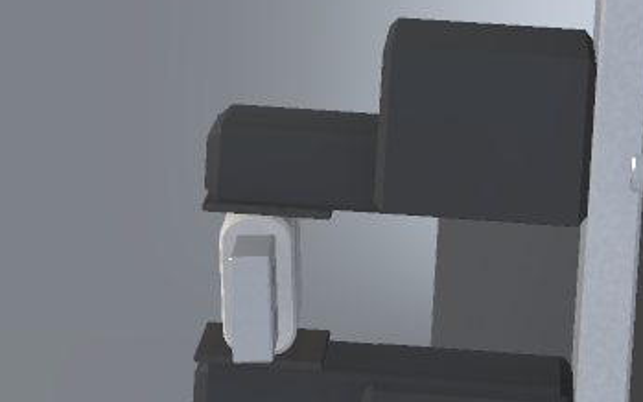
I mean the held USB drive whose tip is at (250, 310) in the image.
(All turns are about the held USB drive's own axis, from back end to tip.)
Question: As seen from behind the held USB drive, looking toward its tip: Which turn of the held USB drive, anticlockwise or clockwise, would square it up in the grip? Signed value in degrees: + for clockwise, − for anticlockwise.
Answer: -5

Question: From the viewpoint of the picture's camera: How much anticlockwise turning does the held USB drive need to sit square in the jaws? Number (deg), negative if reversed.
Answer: -5

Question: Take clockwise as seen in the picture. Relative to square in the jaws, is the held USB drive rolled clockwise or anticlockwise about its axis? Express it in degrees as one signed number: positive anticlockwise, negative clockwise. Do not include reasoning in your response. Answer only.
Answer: 5

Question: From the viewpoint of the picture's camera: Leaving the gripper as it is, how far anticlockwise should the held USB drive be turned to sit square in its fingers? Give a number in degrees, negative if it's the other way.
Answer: -5
